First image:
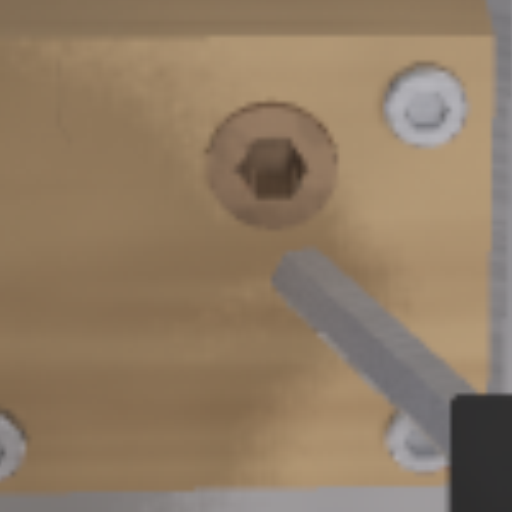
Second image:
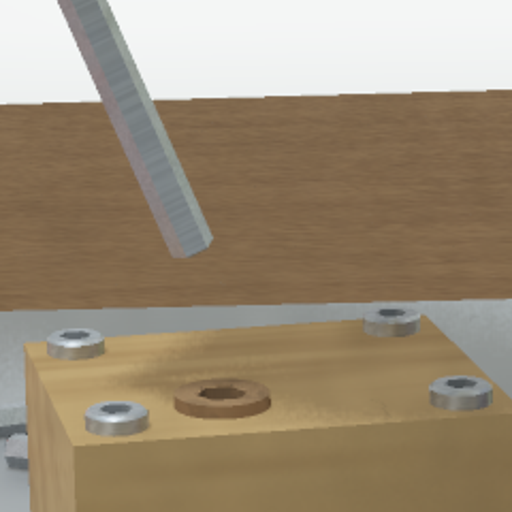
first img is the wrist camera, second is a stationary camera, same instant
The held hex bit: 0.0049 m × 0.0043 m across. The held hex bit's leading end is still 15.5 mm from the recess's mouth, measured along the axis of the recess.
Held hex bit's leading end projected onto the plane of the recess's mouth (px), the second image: (197, 387)
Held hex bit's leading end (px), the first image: (299, 274)
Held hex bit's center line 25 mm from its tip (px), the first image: (440, 405)
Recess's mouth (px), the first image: (272, 169)
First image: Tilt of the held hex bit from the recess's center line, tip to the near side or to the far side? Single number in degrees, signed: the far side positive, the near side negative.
3
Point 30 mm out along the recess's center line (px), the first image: (265, 327)
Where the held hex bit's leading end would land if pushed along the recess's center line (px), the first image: (300, 198)
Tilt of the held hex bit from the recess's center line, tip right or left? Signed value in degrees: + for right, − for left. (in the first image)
-22
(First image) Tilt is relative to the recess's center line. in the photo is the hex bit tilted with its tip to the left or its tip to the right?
left
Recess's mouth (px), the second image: (221, 392)
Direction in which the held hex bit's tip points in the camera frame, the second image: [0.41, 0.88, 0.26]
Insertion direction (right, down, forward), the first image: [-0.08, -0.48, 0.87]
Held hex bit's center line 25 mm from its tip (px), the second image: (102, 46)
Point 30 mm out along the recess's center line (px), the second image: (215, 122)
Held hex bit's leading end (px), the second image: (193, 250)
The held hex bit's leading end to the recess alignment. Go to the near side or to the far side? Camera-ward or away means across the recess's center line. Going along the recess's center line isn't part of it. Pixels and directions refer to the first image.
Near side
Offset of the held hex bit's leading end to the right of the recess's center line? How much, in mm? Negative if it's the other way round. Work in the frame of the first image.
2.3
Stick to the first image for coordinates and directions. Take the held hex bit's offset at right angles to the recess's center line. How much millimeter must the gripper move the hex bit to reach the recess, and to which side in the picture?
2.3 mm to the left
